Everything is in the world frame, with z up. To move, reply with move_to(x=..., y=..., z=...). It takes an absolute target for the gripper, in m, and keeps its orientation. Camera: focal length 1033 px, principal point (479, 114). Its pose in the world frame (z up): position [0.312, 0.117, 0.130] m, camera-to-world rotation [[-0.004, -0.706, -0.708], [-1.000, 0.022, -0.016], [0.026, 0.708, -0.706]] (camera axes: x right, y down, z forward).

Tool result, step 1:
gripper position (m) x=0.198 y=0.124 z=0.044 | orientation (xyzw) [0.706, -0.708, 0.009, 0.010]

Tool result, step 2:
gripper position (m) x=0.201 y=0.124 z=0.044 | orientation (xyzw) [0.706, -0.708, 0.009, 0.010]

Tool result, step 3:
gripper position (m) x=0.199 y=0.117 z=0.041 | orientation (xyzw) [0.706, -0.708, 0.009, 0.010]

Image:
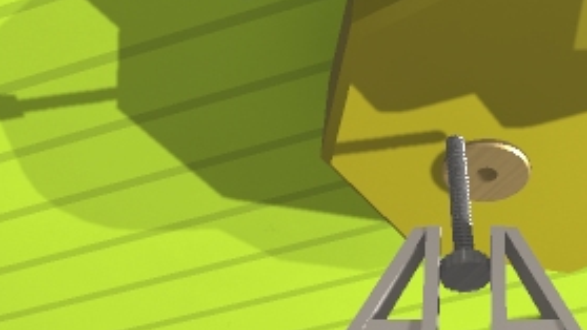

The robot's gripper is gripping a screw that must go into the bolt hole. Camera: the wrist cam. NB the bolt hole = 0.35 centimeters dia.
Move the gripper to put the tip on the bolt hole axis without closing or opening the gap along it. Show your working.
Now at x=0.199 y=0.117 z=0.041
Move by x=-0.008 y=-0.005 z=0.000
x: 0.199 - 0.008 = 0.191
y: 0.117 - 0.005 = 0.112
z: 0.041 + 0.000 = 0.041
Final answer: move_to(x=0.191, y=0.112, z=0.041)
